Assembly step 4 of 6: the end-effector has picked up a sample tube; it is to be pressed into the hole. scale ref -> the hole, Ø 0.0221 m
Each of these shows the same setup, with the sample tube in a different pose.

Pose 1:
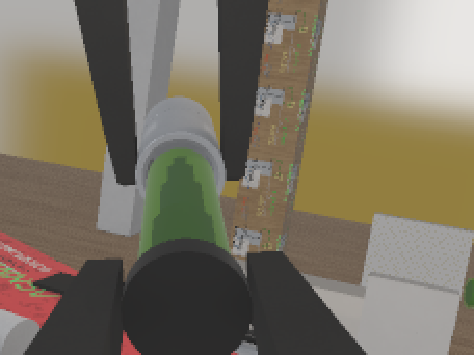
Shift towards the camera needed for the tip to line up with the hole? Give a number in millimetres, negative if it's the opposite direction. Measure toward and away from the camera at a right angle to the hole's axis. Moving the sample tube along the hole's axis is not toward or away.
0
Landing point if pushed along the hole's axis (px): (180,176)
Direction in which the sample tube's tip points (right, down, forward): [-0.01, -0.30, 0.95]

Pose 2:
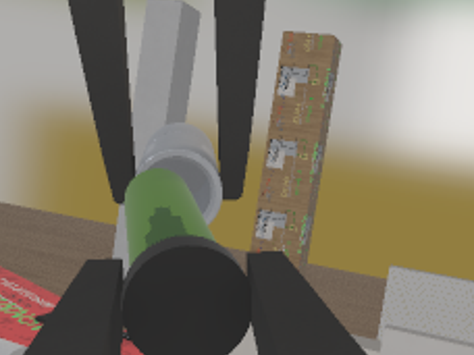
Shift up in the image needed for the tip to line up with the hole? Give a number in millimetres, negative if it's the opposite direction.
2
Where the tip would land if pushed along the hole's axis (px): (157,199)
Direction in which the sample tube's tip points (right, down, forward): [-0.10, -0.22, 0.97]

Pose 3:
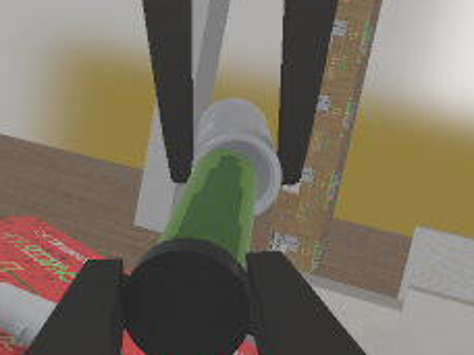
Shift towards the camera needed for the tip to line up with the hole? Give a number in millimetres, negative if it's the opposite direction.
0
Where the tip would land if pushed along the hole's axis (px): (224,177)
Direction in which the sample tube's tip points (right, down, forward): [0.15, -0.30, 0.94]

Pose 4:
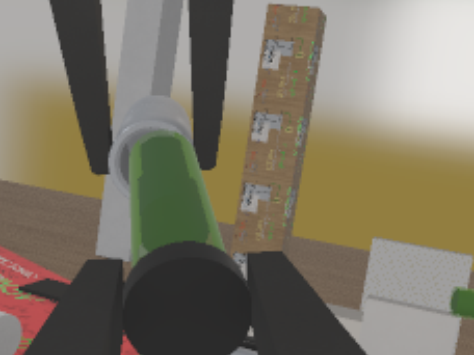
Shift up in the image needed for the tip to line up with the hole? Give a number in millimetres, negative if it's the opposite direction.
-4
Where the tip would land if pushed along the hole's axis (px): (163,153)
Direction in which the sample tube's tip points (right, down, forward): [-0.08, -0.38, 0.92]

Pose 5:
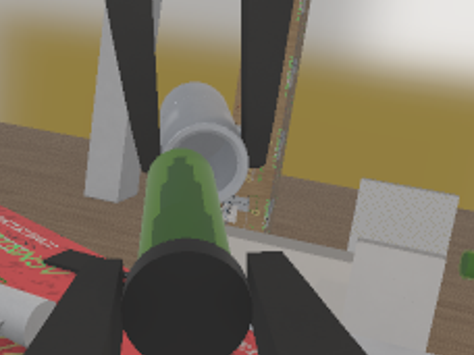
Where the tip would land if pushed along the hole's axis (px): (179,169)
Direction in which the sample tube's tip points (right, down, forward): [-0.01, -0.30, 0.95]
